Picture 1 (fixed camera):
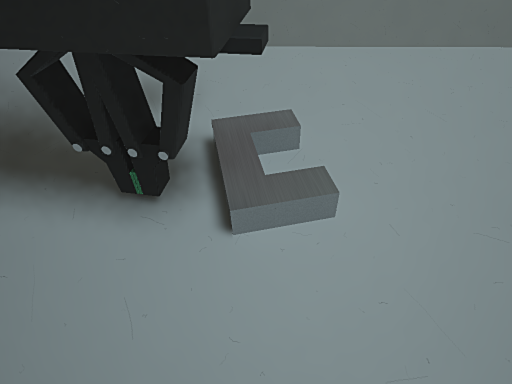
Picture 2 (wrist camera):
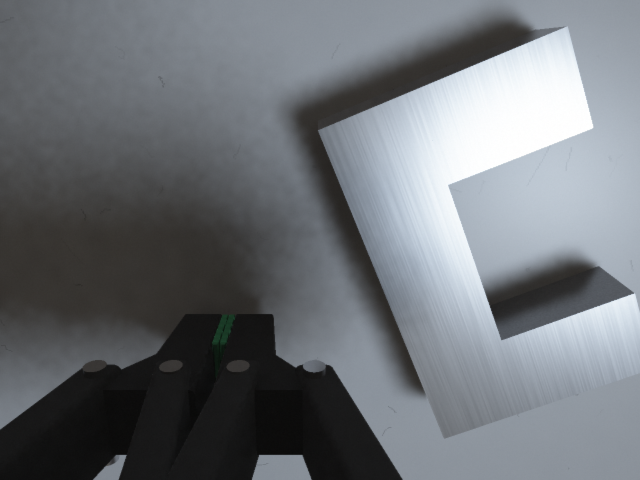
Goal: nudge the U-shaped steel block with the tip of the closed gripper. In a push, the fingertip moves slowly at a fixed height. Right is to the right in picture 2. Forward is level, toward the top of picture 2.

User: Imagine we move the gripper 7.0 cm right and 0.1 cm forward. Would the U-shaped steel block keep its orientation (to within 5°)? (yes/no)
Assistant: no
